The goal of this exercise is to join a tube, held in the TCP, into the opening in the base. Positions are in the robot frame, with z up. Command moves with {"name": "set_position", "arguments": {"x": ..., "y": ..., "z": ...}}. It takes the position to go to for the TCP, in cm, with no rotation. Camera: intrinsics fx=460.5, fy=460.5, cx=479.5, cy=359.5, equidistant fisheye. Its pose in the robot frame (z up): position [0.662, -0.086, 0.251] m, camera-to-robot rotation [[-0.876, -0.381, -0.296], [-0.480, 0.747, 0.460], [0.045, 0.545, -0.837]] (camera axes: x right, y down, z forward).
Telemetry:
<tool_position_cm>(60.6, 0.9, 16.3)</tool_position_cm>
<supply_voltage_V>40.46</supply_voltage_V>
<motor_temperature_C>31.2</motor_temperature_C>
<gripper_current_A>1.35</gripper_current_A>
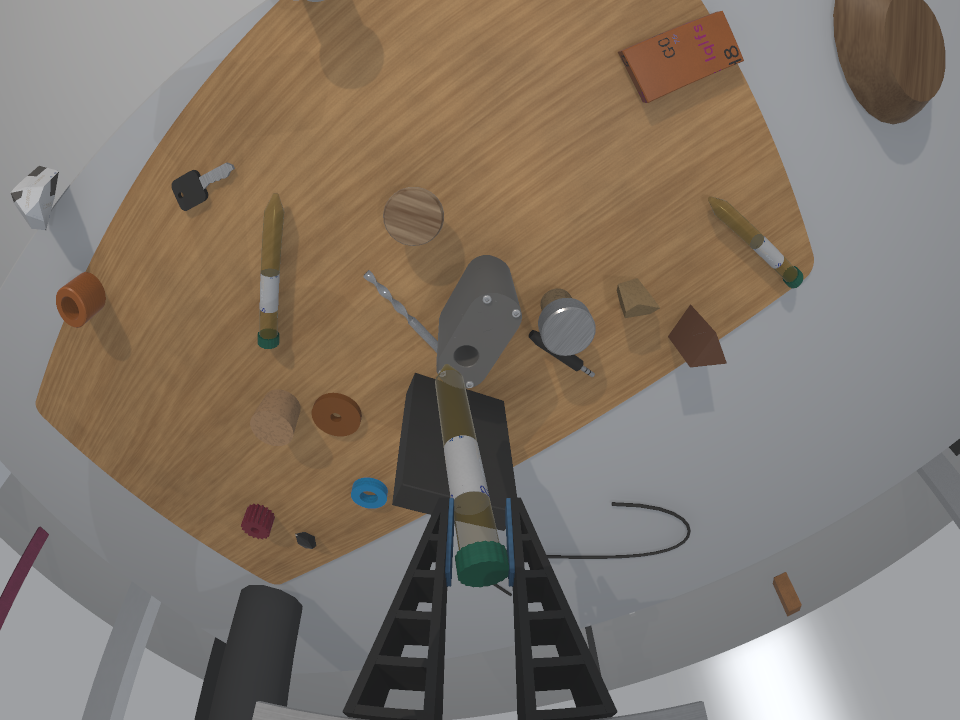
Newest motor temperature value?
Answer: 31.2 C
